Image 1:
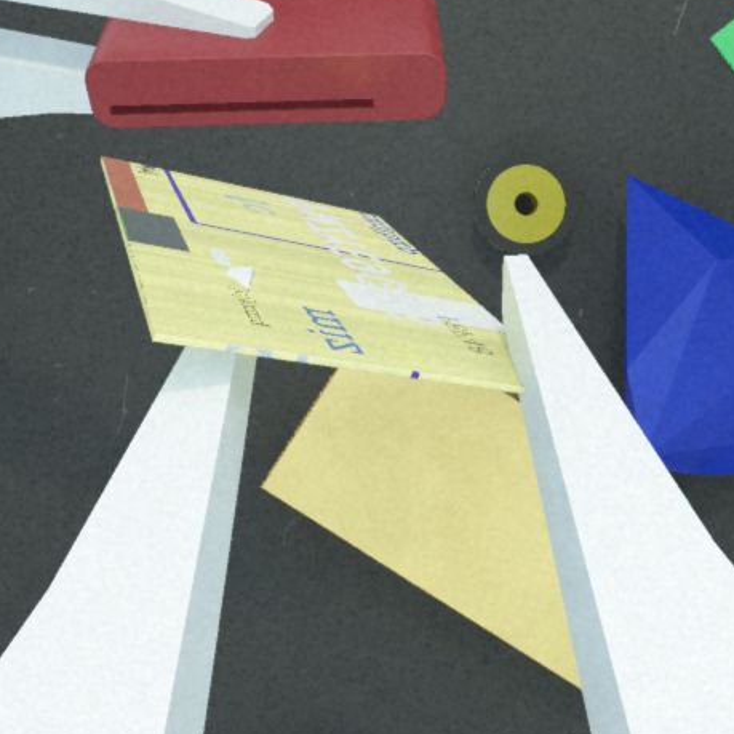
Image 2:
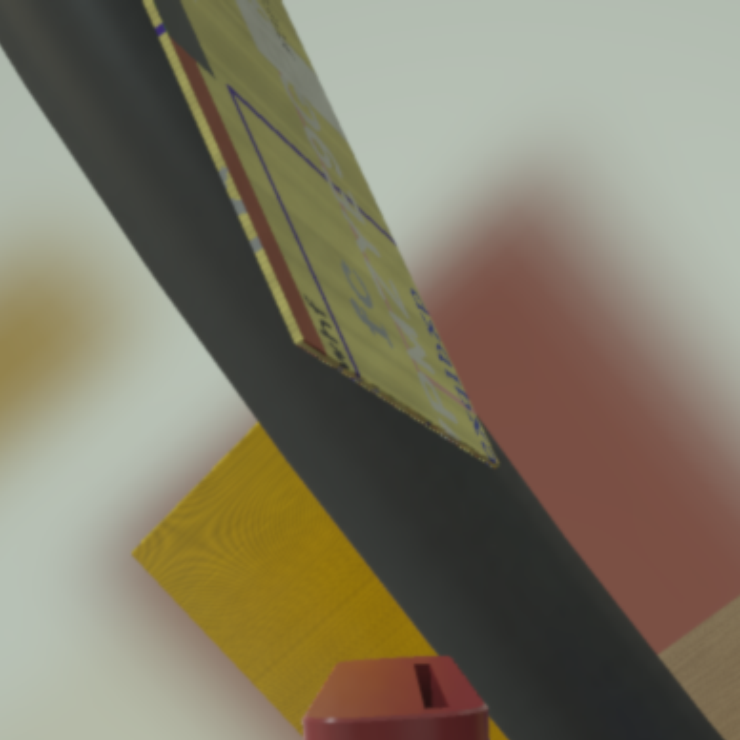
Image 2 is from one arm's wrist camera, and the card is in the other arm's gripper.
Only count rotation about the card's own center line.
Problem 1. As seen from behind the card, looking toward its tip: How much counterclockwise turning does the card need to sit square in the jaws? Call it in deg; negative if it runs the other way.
19
